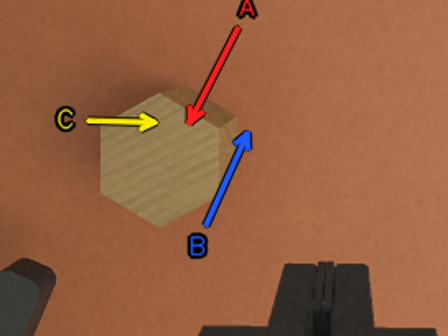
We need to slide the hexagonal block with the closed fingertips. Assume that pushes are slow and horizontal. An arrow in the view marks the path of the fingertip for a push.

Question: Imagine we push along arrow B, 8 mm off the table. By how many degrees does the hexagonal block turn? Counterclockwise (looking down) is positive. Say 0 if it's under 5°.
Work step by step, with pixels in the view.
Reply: The push goes from (206, 224) to (247, 133).
In the view, it goes mostly up.
The center of mass is at (174, 151). Projected to the push's height, it's at (181, 147).
The push's line passes right of the center of mass.
Pushing up, right of the center of mass, turns it counterclockwise.
Answer: 31
